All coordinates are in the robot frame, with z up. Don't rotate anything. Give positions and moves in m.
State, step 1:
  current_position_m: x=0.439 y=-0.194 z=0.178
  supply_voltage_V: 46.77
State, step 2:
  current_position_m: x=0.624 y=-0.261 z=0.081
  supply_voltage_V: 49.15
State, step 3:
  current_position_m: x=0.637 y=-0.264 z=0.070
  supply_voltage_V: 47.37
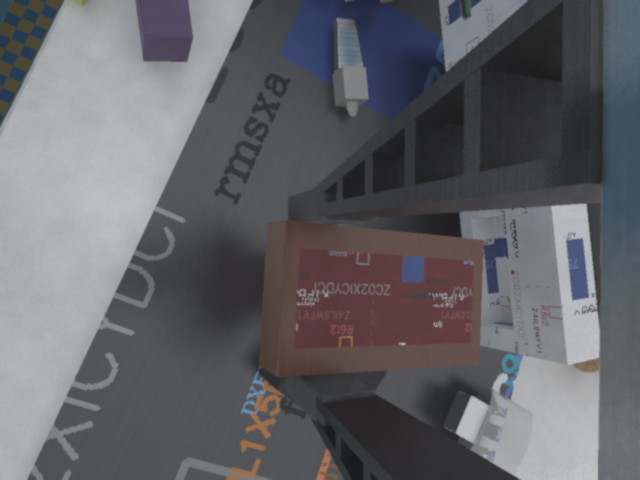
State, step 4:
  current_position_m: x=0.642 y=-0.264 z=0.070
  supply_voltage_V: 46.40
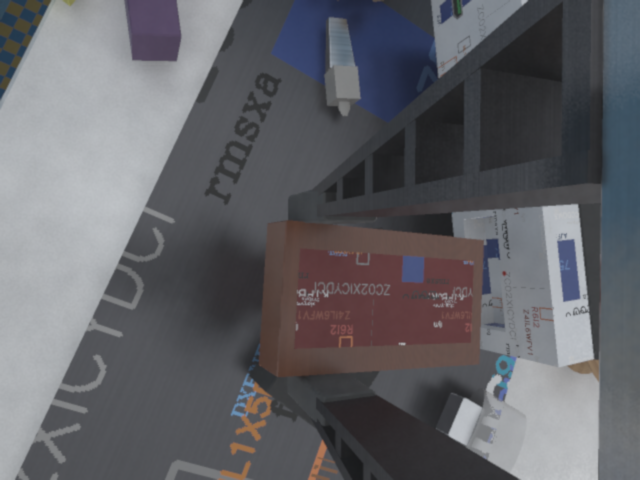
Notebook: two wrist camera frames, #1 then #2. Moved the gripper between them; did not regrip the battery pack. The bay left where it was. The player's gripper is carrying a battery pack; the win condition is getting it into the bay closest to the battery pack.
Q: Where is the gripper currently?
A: x=0.642 y=-0.264 z=0.070

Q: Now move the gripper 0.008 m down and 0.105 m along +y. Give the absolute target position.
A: x=0.642 y=-0.159 z=0.062
